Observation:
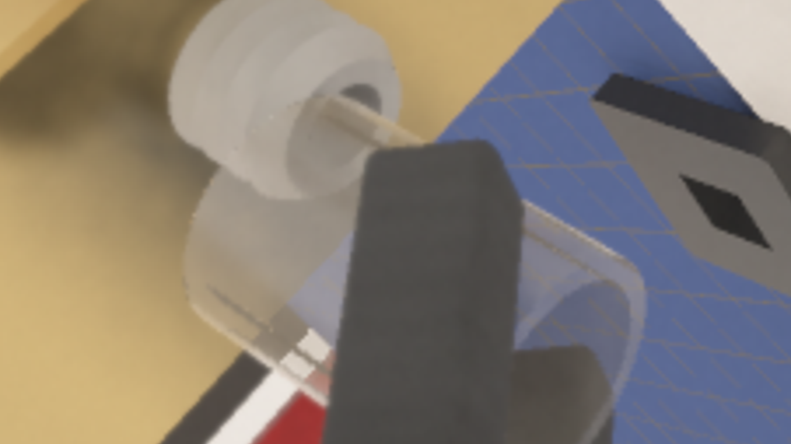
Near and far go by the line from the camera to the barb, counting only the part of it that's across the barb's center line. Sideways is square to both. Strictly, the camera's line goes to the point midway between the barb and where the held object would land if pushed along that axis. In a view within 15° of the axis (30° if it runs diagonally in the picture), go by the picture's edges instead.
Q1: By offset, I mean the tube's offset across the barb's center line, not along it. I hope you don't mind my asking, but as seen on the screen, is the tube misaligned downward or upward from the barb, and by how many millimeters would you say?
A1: Downward, 8.1 mm
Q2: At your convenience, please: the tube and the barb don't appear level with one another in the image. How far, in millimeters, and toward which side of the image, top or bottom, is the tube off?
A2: Toward the bottom, 8.1 mm
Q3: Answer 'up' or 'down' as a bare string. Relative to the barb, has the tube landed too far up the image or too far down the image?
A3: down
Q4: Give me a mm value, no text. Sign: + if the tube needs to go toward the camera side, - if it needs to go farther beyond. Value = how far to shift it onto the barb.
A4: -3.4
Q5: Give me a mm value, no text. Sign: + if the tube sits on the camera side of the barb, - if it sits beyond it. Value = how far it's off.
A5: 3.4
